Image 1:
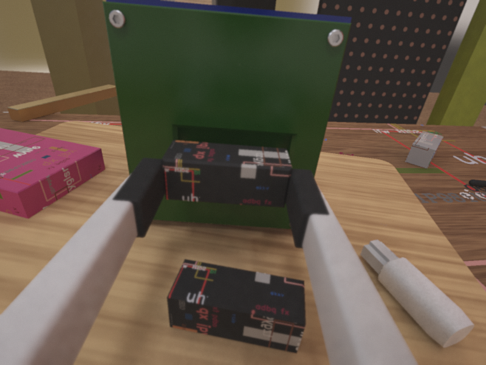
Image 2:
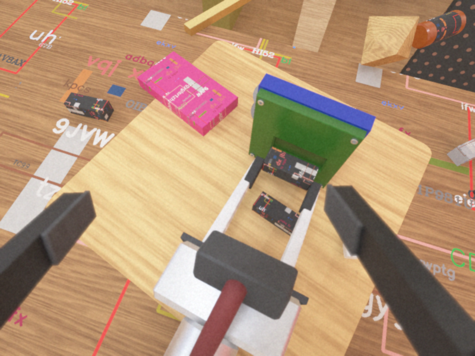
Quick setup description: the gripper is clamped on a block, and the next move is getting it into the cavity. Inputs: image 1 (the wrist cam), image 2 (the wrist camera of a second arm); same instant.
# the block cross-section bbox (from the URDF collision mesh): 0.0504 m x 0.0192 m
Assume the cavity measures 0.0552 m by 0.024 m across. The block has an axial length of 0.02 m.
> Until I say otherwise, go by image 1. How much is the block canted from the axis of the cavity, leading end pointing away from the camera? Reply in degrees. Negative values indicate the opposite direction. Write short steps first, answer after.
If it were straight, the block would be seen about 27° from end-on
It's seen about 27° from end-on
Its back end leans 27 - 27 = 0°
=> 0
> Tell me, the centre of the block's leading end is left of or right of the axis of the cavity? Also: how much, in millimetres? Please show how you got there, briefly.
Leading end at [229, 162], cavity at [233, 156]
Gap along the axis ≈ 9.2 mm
Pushed straight in, it lands at [230, 154]
Its miss has a component of 3.5 px left
Scale that way ≈ 2.02 px/mm
Offset = 3.5 / 2.02 = 1.7 mm
=> left, 1.7 mm
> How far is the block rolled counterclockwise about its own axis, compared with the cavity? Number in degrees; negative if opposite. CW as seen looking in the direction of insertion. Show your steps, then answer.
Across its leading end, its midline runs from [176, 158] to [280, 166]
Matched to the cavity, that would run from [176, 158] to [280, 166]
So it's rolled about 0°
=> 0
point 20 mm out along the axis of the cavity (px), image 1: [231, 175]
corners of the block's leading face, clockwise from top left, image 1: [175, 141], [283, 149], [278, 182], [177, 175]
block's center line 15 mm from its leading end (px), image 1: [227, 179]
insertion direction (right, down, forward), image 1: [0.01, -0.51, 0.86]
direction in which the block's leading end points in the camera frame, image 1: [0.01, -0.51, 0.86]
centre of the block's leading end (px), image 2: [293, 160]
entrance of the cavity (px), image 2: [297, 154]
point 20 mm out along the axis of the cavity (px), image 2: [290, 170]
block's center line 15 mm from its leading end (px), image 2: [287, 172]
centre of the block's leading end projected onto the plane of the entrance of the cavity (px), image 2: [296, 153]
